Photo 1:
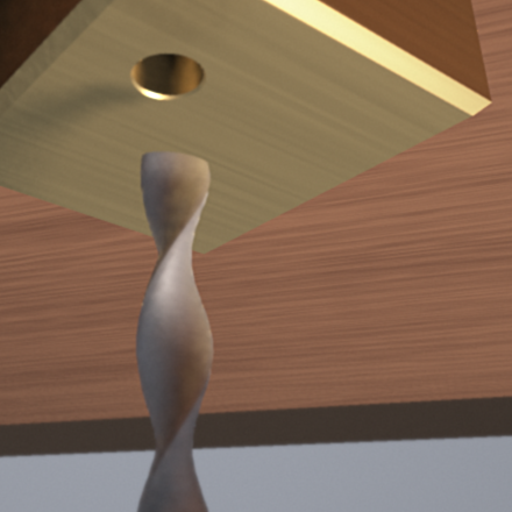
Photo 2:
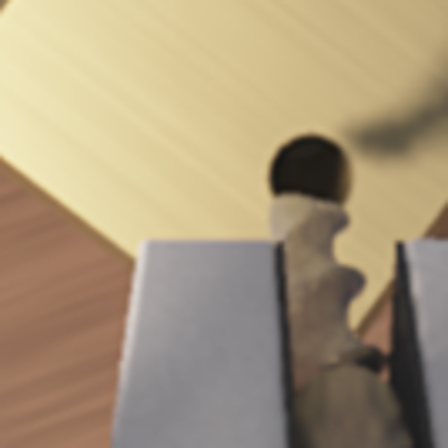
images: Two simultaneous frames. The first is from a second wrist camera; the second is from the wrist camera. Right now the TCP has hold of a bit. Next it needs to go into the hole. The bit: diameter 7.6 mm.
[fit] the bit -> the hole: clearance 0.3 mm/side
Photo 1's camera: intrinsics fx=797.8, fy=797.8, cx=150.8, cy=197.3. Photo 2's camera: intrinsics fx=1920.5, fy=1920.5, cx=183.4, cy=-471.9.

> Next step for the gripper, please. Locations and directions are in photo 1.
Shift the bit 1.1 mm left. Then push it straight in.
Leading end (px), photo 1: [175, 160]
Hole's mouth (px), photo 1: [168, 77]
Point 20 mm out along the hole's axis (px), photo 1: [163, 229]
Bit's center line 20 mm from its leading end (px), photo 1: [174, 336]
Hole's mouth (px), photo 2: [311, 178]
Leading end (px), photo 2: [308, 217]
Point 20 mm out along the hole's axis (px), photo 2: [326, 240]
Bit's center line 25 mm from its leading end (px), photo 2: [323, 299]
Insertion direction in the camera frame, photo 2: [0.00, 0.06, 1.00]
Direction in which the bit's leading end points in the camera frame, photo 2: [0.01, 0.09, 1.00]
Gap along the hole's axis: 11.7 mm
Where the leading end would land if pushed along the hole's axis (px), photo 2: [300, 182]
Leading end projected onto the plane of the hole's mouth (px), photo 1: [177, 75]
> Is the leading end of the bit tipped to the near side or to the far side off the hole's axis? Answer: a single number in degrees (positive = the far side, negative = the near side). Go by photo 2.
2
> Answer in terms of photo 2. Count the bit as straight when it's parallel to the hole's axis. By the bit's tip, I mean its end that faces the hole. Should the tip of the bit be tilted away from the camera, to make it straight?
No
